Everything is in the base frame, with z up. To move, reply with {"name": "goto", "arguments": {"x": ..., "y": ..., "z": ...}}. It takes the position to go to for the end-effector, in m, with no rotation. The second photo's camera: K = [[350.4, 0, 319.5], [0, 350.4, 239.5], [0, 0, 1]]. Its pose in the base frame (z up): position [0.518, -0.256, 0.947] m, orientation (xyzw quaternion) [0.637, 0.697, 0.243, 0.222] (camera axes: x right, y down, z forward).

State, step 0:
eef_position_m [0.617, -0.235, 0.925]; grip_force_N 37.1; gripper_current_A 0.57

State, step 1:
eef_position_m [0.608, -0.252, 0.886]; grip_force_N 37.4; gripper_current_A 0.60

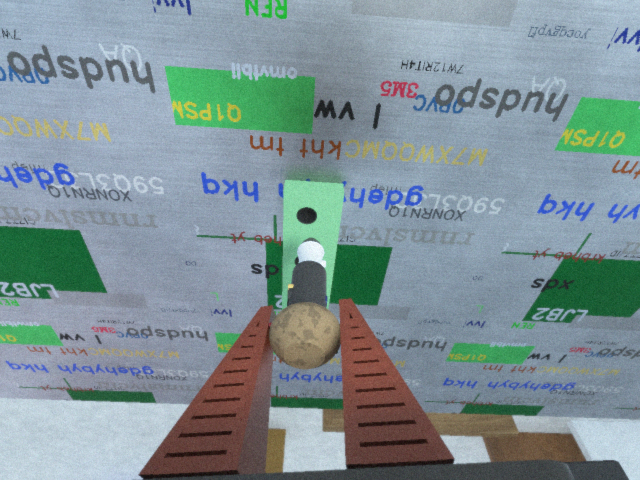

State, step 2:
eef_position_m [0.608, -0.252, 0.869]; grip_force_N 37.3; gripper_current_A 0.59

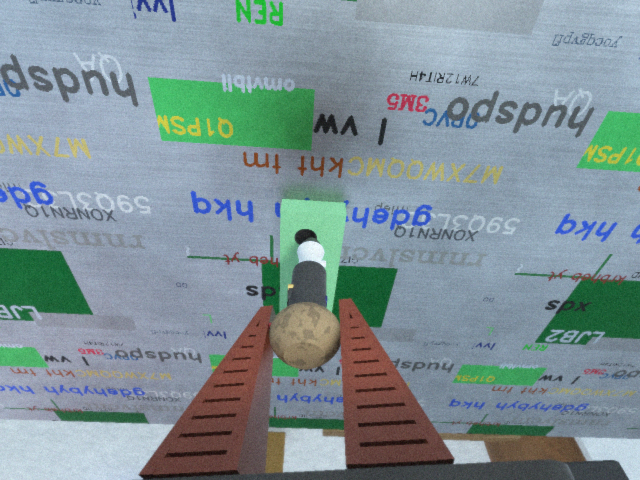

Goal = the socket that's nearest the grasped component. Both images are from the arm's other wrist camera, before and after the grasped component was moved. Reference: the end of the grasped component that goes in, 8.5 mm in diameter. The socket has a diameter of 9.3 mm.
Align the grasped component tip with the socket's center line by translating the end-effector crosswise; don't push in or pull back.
{"name": "goto", "arguments": {"x": 0.608, "y": -0.255, "z": 0.869}}

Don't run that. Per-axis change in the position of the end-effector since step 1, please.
[0.000, 0.000, -0.017]
